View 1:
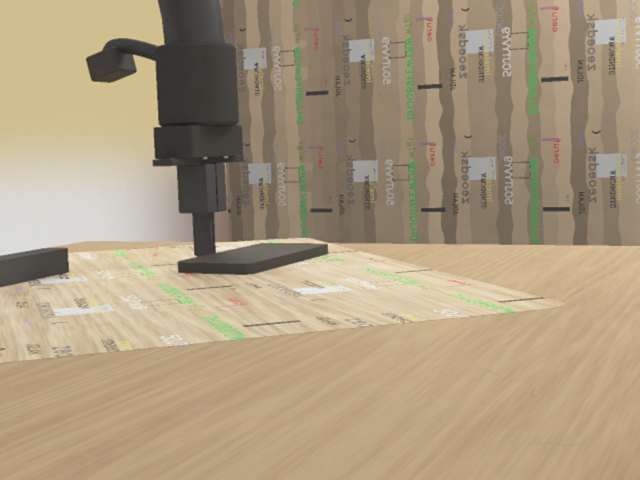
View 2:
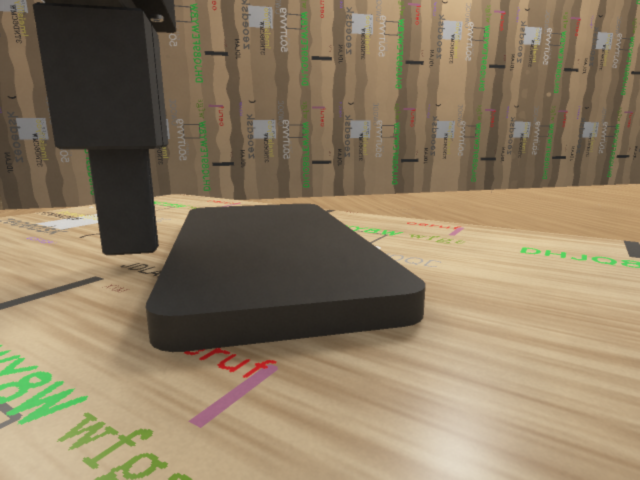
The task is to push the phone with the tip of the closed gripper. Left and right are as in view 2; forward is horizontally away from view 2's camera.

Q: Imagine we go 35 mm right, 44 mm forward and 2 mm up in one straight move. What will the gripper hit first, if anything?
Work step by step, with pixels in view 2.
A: Path of the gripper's tip: (131, 251) to (242, 223)
Height above the table: 5 mm to 7 mm
After 10 mm, a finger hits the phone at (180, 240).
Answer: The phone
